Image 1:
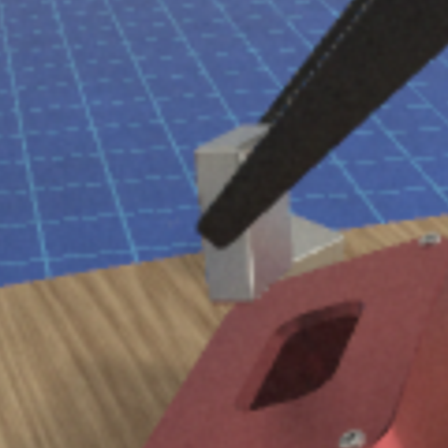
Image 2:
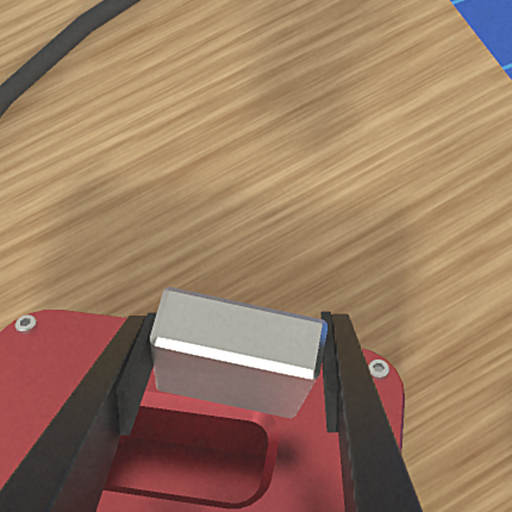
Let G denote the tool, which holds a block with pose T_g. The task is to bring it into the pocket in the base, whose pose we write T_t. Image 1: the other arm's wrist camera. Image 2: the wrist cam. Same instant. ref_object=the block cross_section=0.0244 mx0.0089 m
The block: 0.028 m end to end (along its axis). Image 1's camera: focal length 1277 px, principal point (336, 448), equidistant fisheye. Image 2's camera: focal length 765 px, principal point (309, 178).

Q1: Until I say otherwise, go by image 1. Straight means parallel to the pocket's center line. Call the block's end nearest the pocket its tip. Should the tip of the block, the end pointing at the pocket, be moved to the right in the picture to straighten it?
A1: Yes

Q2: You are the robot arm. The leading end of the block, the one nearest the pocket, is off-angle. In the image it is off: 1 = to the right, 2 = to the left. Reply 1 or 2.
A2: 2

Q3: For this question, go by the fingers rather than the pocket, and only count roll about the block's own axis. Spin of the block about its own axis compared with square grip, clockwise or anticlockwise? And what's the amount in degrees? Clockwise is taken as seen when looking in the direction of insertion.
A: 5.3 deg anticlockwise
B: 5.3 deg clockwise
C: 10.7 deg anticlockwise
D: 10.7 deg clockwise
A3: D

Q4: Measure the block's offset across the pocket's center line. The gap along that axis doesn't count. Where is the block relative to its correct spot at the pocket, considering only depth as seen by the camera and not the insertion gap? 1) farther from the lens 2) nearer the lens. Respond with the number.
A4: 1

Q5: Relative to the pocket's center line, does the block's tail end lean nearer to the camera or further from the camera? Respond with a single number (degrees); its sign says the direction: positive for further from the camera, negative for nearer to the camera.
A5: 1.5

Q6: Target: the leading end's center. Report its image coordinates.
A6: (252, 285)

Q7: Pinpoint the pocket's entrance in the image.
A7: (300, 353)

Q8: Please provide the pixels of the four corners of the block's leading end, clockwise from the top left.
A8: (213, 303), (254, 269), (289, 269), (250, 304)

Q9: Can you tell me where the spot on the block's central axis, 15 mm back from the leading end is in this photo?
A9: (246, 206)

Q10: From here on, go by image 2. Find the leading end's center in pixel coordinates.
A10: (230, 380)

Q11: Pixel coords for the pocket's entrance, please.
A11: (177, 445)

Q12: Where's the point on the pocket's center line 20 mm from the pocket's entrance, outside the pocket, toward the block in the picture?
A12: (164, 380)

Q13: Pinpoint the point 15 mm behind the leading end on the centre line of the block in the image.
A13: (235, 356)

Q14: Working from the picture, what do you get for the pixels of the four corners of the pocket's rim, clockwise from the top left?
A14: (108, 395), (272, 418), (255, 501), (77, 474)

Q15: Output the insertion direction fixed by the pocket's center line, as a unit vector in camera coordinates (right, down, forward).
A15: [-0.01, 0.75, 0.66]

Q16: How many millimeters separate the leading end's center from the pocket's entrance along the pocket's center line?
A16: 12 mm

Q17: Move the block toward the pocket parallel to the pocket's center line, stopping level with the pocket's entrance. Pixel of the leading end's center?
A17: (234, 417)

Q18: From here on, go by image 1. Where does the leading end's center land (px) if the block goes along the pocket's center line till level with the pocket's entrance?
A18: (279, 339)

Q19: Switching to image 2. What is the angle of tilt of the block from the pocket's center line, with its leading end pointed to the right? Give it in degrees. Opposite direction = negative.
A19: -3.1

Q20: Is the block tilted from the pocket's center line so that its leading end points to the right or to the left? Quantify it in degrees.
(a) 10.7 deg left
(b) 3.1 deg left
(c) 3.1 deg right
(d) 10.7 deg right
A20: b

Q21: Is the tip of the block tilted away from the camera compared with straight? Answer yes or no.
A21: yes
